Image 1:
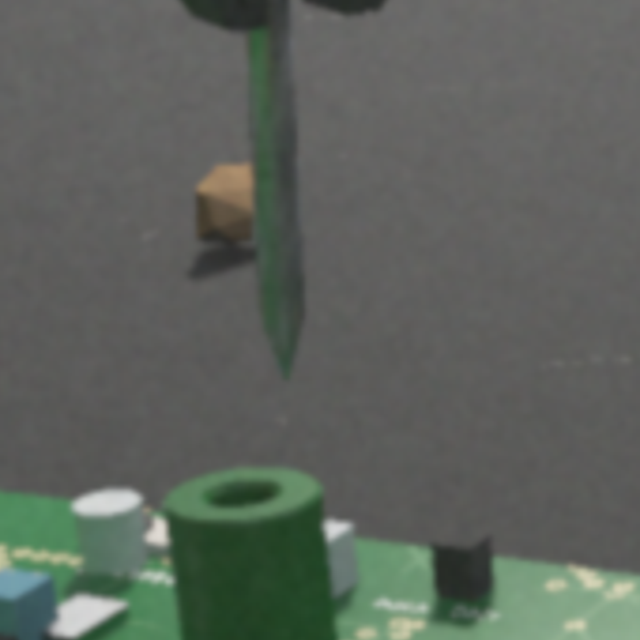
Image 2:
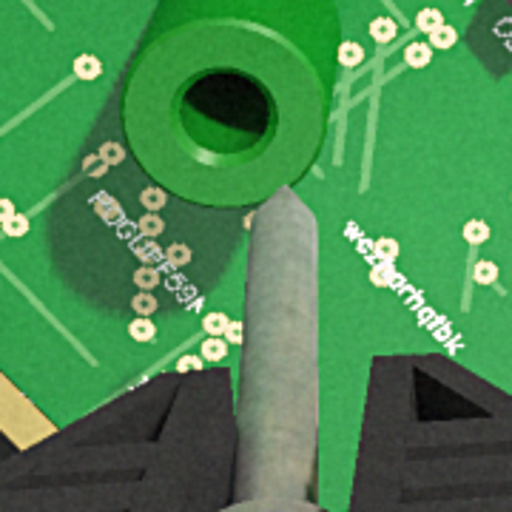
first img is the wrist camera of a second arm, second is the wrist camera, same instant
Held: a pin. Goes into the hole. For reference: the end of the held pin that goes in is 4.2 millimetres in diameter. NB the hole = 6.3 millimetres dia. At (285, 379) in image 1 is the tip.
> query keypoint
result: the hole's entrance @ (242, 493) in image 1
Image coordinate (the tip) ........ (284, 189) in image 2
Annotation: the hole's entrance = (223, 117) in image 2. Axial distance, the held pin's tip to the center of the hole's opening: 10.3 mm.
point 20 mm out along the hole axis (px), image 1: (216, 284)
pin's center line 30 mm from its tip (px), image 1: (268, 48)
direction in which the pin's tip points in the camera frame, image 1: [-0.01, 0.95, 0.32]
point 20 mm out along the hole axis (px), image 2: (186, 242)
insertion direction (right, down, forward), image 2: [-0.07, -0.32, 0.95]
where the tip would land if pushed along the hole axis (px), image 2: (296, 128)
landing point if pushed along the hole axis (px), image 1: (297, 485)

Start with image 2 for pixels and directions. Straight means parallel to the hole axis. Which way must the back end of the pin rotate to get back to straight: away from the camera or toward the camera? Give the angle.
Away from the camera, 2°

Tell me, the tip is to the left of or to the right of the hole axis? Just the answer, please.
right
